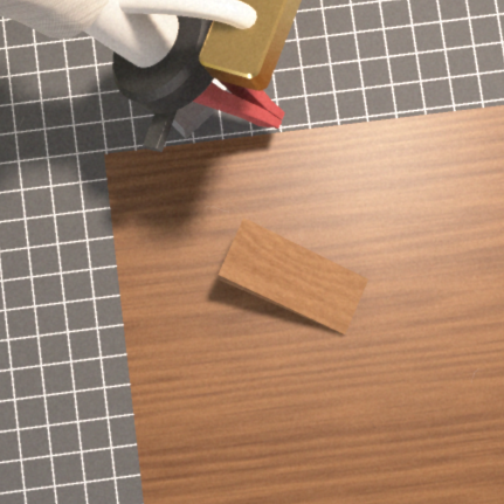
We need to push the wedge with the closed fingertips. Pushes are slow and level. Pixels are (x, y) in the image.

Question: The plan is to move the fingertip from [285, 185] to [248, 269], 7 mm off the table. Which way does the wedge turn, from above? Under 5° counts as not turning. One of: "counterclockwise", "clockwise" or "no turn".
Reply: counterclockwise
